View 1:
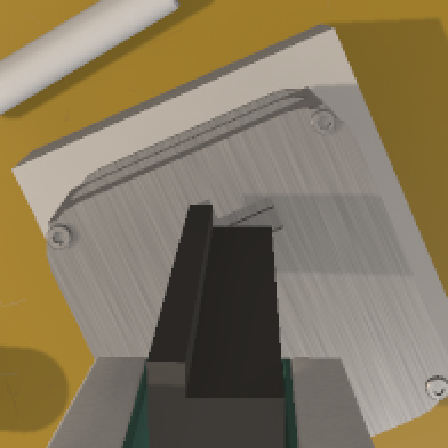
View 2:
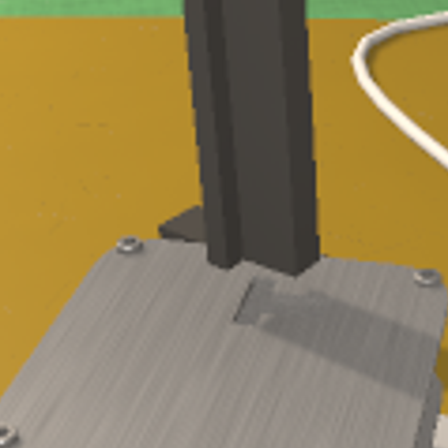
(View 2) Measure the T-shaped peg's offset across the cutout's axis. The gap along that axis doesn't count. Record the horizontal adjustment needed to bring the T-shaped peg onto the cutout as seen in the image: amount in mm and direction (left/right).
3 mm right
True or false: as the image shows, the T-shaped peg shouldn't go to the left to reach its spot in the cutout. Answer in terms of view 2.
True
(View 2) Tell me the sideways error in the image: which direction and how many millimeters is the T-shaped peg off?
Left, 3 mm
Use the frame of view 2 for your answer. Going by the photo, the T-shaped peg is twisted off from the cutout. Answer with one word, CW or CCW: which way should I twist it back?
CCW
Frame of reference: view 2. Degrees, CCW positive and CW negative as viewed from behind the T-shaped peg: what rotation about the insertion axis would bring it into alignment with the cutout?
24°
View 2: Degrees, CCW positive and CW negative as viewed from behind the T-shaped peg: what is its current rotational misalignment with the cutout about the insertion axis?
-24°
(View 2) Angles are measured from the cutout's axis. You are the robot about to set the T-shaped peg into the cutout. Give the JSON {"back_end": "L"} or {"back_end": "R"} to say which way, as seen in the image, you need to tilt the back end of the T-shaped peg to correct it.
{"back_end": "R"}
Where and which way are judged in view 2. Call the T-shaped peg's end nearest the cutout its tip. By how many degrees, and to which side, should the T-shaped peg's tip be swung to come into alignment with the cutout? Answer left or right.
2 degrees, left
